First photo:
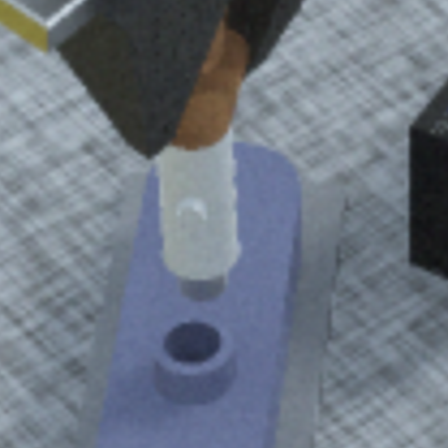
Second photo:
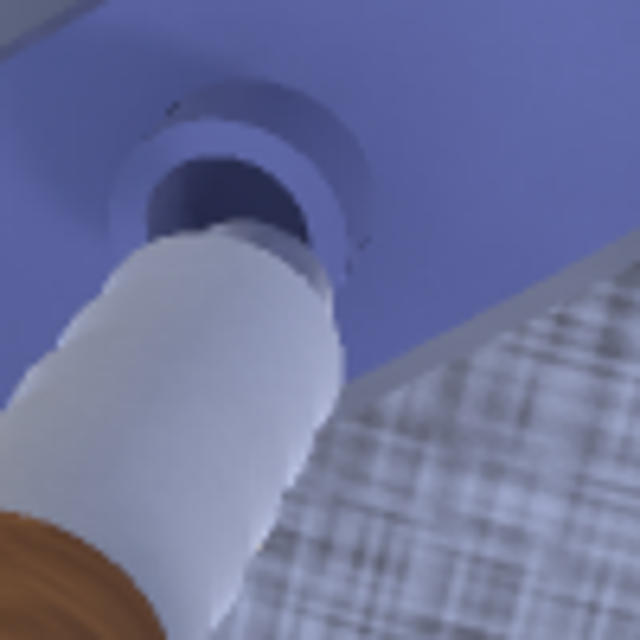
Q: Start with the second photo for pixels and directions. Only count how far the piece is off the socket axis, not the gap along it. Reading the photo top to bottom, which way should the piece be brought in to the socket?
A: Toward the bottom
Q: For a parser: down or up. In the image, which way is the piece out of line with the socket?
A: up
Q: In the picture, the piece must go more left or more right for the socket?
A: More left
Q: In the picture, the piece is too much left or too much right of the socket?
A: Too much right
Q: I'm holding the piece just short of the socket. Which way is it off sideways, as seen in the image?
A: Right.
